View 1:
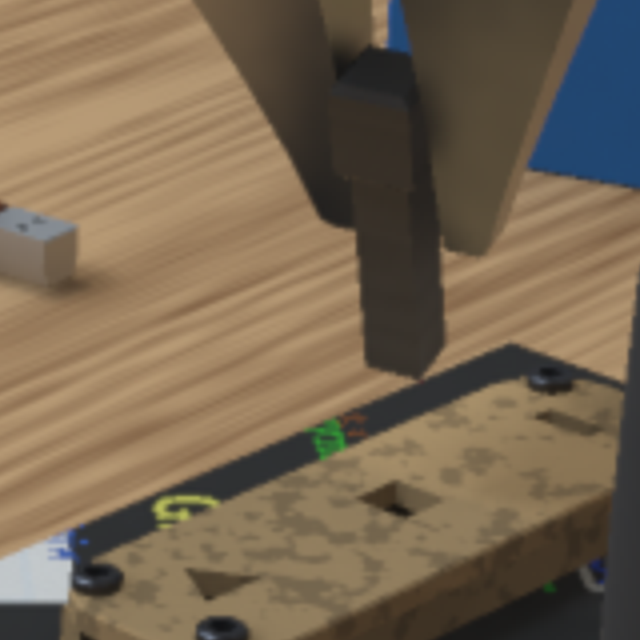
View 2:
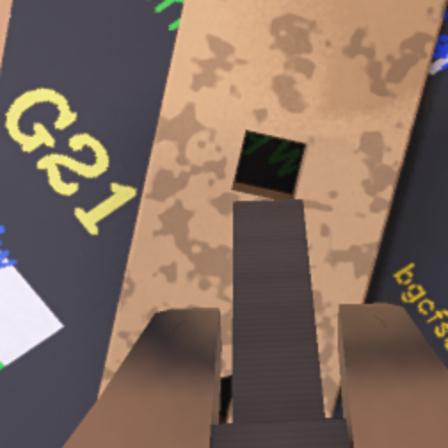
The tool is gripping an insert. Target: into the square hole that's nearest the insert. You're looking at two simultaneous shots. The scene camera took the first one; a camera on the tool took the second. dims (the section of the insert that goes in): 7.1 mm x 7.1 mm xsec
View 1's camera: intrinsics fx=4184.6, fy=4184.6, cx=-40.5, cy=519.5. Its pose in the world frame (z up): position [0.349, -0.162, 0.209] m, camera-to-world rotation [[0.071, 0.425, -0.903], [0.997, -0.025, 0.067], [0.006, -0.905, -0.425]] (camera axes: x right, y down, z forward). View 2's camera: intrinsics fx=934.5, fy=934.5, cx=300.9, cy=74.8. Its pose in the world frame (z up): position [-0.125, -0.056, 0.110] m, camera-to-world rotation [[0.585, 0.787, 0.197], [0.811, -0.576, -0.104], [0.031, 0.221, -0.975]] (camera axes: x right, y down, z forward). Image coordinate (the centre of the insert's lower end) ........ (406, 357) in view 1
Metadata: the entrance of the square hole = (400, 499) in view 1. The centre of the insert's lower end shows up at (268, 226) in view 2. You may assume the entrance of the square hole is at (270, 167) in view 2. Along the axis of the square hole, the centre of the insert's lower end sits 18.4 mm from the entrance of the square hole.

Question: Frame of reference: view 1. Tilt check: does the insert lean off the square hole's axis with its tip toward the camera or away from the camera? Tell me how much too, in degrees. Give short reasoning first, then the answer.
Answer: If it were straight, the insert would be seen about 67° from end-on
It's seen about 51° from end-on
Its back end leans 67 - 51 = 16° toward the camera, so its tip points away from the camera
So: away, 16°
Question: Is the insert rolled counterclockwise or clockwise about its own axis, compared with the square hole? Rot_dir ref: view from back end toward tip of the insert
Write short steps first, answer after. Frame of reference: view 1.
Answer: Across its tip, its midline runs from (378, 350) to (433, 364)
Matched to the square hole, that would run from (382, 345) to (429, 368)
So it's rolled about 14° counterclockwise
So: counterclockwise
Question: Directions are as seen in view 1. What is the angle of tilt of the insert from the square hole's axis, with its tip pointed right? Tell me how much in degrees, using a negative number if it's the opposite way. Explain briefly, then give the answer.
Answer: Tip at (406, 357)
30 mm back along its center line: (391, 148)
If it were straight, that would be at (419, 113)
The difference has a component of 25.5 px left
At about 8.92 px/mm, that's 25.5 / 8.92 = 2.9 mm
Its back end leans asin(2.9 / 30) = 6° that way, so its tip points right
So: +6
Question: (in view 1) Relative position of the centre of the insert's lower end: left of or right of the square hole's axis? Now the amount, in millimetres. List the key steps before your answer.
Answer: Tip at (406, 357), square hole at (400, 499)
Gap along the axis ≈ 18.4 mm
Pushed straight in, it lands at (398, 500)
Its miss has a component of 2.2 px left
Scale that way ≈ 8.49 px/mm
Offset = 2.2 / 8.49 = 0.3 mm
So: left, 0.3 mm
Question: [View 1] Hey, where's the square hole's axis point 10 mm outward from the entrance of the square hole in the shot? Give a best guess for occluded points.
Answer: (404, 422)
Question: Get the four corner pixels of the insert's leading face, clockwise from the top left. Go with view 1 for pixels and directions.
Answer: (391, 332), (446, 346), (420, 381), (365, 367)
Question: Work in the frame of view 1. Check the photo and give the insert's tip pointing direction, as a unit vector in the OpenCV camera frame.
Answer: [0.12, 0.75, 0.65]
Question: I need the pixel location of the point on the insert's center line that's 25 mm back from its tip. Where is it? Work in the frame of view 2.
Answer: (278, 426)
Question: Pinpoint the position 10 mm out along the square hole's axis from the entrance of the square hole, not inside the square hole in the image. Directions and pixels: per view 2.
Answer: (269, 195)
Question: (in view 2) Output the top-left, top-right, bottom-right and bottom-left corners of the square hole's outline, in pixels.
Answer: (245, 129), (309, 143), (293, 203), (231, 190)
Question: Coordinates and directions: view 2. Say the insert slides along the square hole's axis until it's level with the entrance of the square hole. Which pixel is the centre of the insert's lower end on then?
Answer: (268, 169)
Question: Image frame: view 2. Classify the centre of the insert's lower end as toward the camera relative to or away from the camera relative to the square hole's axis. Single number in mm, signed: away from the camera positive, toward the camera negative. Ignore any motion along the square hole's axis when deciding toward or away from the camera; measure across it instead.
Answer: +0.3
